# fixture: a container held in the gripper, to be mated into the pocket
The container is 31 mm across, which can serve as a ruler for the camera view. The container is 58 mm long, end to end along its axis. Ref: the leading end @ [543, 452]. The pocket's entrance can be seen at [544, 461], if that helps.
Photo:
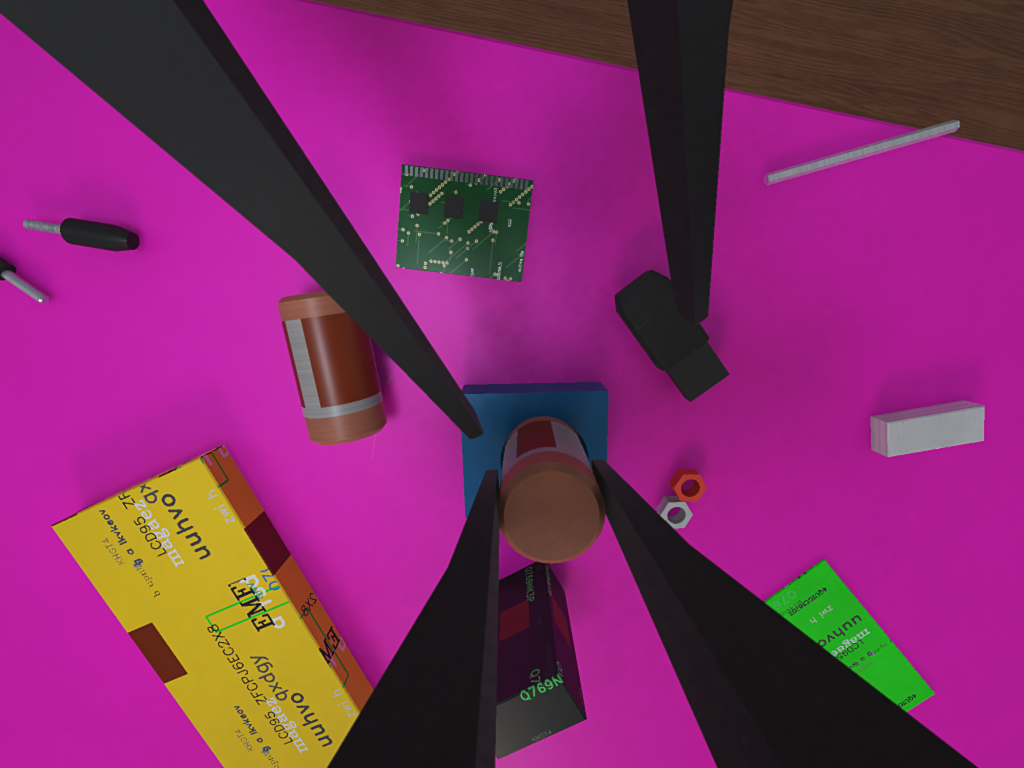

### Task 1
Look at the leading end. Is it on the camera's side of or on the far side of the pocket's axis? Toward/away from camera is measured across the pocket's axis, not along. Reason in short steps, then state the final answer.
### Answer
Leading end at [543, 452], pocket at [544, 461]
Gap along the axis ≈ 3.9 mm
Pushed straight in, it lands at [542, 449]
Its miss has a component of 12.0 px towards the camera
Scale that way ≈ 2.29 px/mm
Offset = 12.0 / 2.29 = 5.2 mm
=> Camera's side

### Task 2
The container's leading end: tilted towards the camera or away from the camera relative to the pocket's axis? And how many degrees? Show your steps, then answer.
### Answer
If it were straight, the container would be seen about 21° from end-on
It's seen about 18° from end-on
Its back end leans 21 - 18 = 3° towards the camera, so its leading end points away from the camera
=> 3° away

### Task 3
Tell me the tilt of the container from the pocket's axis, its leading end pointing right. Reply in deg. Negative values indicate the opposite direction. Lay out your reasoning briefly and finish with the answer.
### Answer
Leading end at [543, 452]
50 mm back along its center line: [550, 504]
If it were straight, that would be at [554, 510]
The difference has a component of 3.0 px left
At about 3.34 px/mm, that's 3.0 / 3.34 = 0.9 mm
Its back end leans asin(0.9 / 50) = 1° that way, so its leading end points right
=> 1
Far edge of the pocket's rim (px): [552, 501]
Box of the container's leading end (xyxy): [510, 420, 576, 483]
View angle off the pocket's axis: 22°
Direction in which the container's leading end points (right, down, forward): [0.02, -0.17, 0.99]
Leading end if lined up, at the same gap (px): [545, 464]
